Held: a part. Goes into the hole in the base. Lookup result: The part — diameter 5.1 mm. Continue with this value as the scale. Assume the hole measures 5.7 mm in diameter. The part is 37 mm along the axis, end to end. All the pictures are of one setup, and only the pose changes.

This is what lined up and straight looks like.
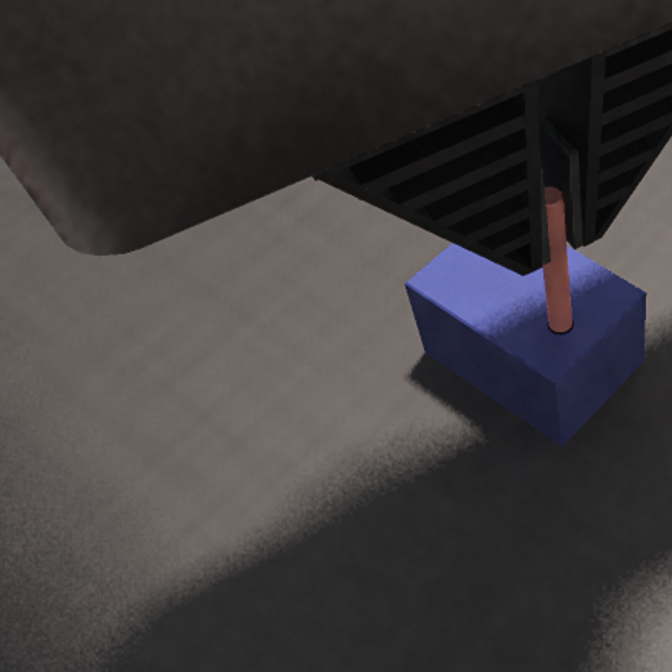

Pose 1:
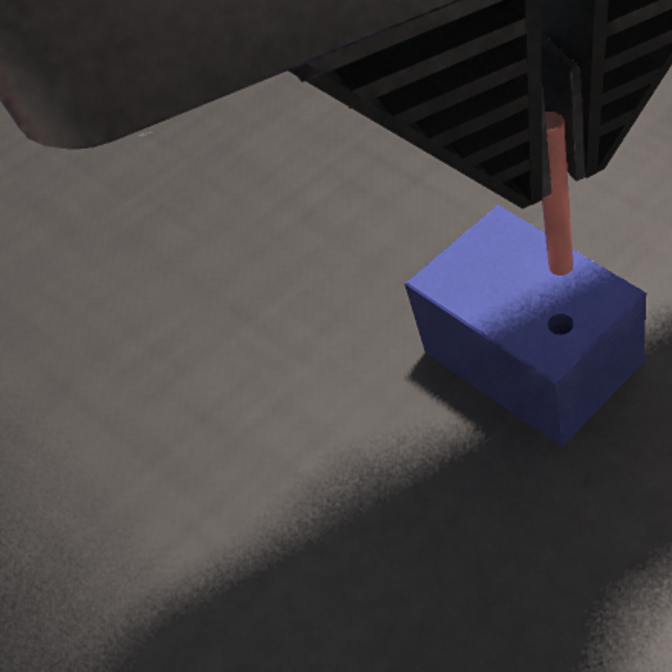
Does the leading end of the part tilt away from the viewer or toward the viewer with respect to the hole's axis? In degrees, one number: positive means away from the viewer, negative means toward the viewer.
0
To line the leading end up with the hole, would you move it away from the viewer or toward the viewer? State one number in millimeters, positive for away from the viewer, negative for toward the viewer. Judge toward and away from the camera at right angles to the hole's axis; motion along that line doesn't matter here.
-4
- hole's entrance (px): [560, 324]
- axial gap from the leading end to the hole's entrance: 14 mm
